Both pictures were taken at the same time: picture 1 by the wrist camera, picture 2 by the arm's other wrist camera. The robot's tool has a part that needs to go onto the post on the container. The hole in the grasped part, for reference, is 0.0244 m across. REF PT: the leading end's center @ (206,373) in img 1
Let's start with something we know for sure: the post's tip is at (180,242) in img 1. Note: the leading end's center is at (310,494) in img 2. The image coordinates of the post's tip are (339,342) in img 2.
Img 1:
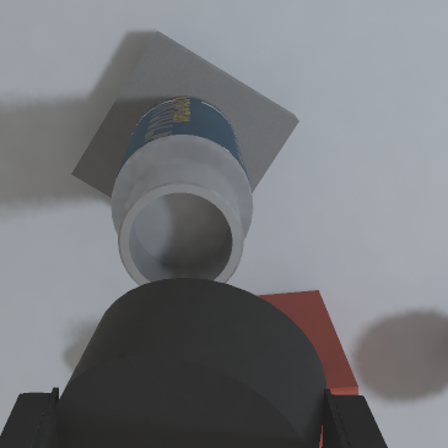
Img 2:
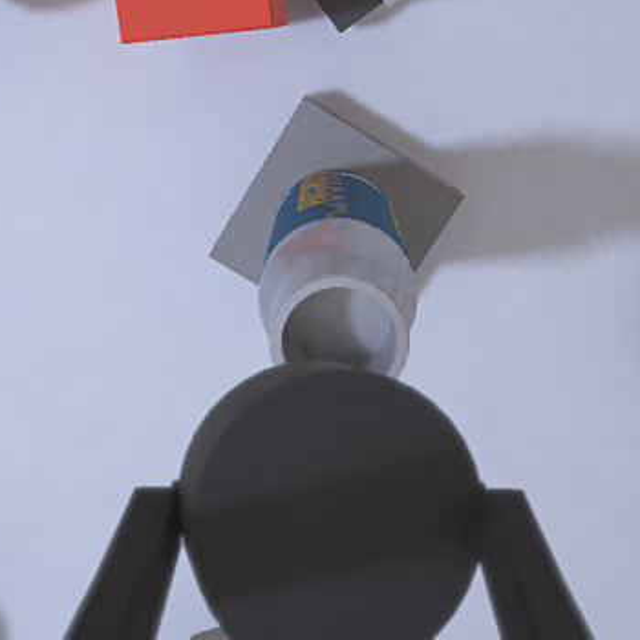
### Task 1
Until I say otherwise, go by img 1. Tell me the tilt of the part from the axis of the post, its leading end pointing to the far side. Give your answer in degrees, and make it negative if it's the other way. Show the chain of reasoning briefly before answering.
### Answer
If it were straight, the part would be seen about 27° from end-on
It's seen about 45° from end-on
Its rear end leans 45 - 27 = 18° to the far side, so its leading end points to the near side
Answer: -18
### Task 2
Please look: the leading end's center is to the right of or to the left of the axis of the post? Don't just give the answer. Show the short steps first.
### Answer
Leading end at (206,373), post at (180,242)
Gap along the axis ≈ 49.9 mm
Pushed straight on, it lands at (201,244)
Its miss has a component of 20.8 px right
Scale that way ≈ 5.55 px/mm
Offset = 20.8 / 5.55 = 3.7 mm
Answer: Right
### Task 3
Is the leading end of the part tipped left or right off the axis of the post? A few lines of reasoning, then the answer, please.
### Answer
Leading end at (206,373)
10 mm back along its center line: (186,434)
If it were straight, that would be at (208,415)
The difference has a component of 21.8 px left
At about 9.01 px/mm, that's 21.8 / 9.01 = 2.4 mm
Its rear end leans asin(2.4 / 10) = 14° that way, so its leading end points right
Answer: Right
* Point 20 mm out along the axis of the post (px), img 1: (179,282)
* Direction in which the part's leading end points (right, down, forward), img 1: [0.26, -0.47, 0.84]
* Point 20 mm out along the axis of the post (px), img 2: (340,391)
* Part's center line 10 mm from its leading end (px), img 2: (332,514)
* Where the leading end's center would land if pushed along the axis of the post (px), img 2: (315,340)
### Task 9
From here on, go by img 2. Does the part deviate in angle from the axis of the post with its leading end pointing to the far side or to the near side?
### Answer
Far side
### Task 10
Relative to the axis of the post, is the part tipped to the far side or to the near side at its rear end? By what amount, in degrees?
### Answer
17 degrees to the near side
